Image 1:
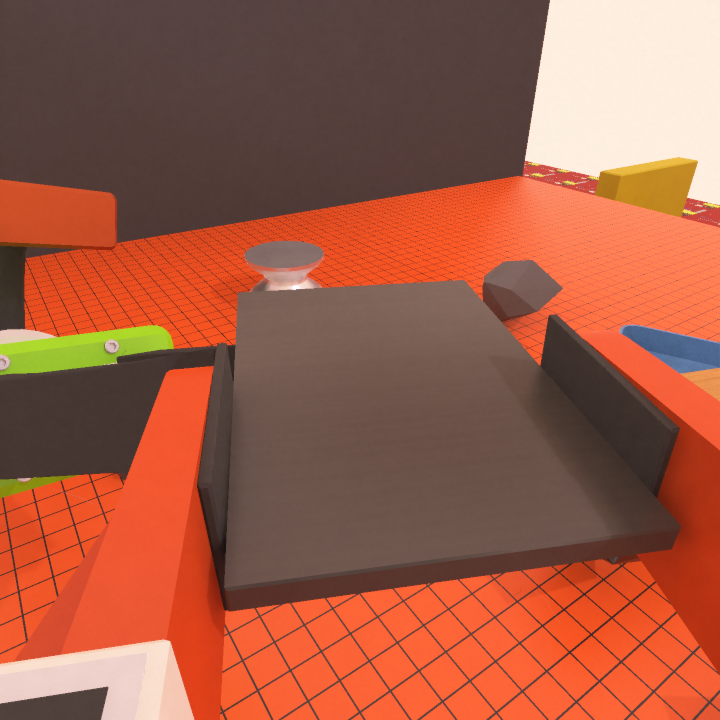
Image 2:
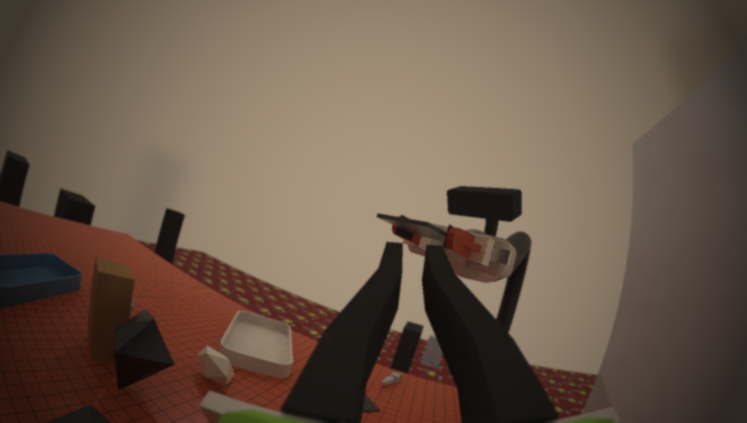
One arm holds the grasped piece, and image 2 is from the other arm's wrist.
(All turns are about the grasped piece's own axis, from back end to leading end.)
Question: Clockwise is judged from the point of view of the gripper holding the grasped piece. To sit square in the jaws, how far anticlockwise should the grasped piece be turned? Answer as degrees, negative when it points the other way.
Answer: 2

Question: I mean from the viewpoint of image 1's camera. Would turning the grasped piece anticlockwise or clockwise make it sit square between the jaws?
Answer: Anticlockwise

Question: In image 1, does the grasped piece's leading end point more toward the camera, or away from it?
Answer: Away

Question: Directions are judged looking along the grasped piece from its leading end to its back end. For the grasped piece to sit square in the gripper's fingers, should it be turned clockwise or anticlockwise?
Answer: Clockwise

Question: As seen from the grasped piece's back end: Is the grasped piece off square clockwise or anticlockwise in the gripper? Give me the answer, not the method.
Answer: Clockwise
